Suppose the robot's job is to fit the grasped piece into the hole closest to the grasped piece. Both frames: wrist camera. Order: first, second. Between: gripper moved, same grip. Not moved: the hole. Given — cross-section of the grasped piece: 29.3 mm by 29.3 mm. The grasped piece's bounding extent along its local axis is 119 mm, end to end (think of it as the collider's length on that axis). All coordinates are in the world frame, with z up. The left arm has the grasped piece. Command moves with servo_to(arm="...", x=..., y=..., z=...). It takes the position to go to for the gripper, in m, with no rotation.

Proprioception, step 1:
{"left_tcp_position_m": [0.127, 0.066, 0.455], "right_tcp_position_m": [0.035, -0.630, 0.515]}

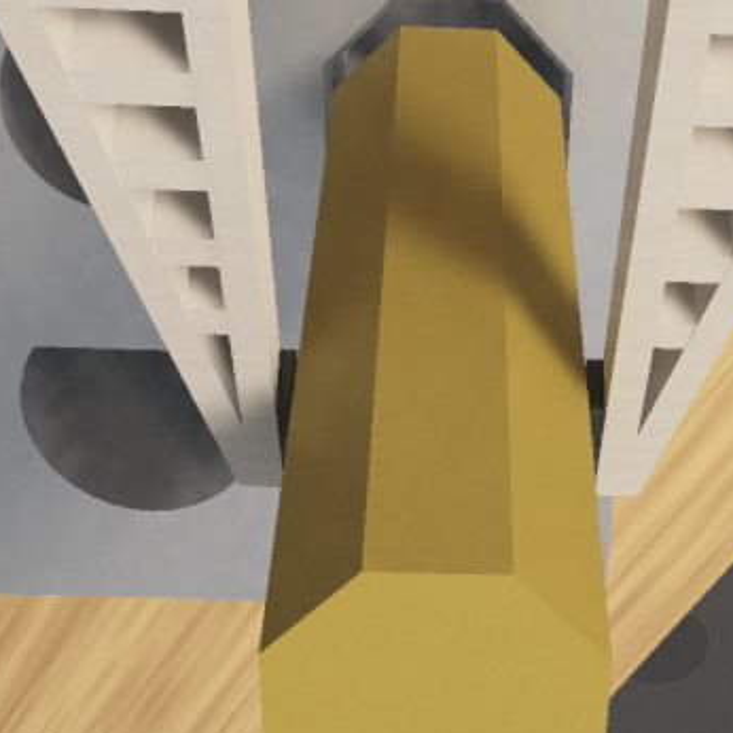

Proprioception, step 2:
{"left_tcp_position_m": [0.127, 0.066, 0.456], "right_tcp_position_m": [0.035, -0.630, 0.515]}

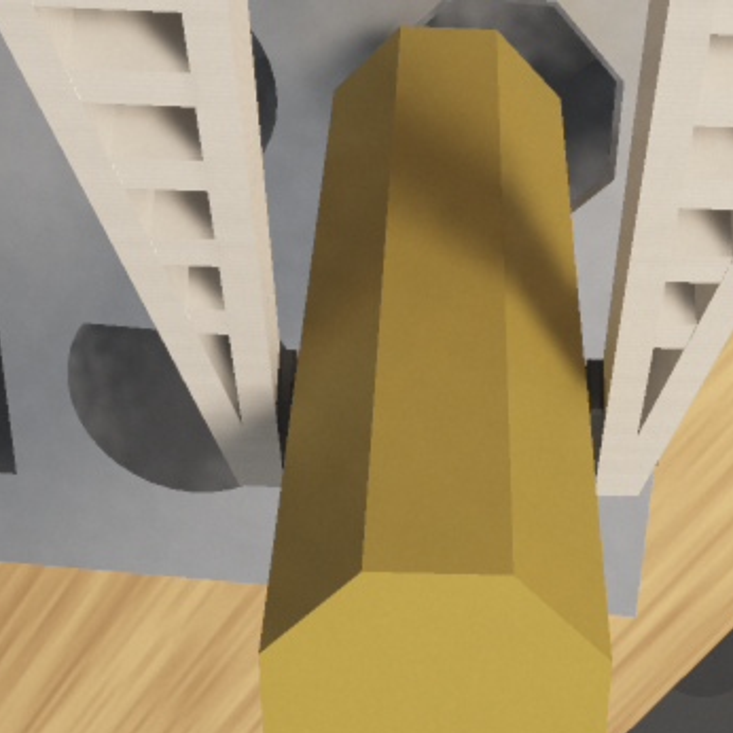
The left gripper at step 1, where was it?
[0.127, 0.066, 0.455]
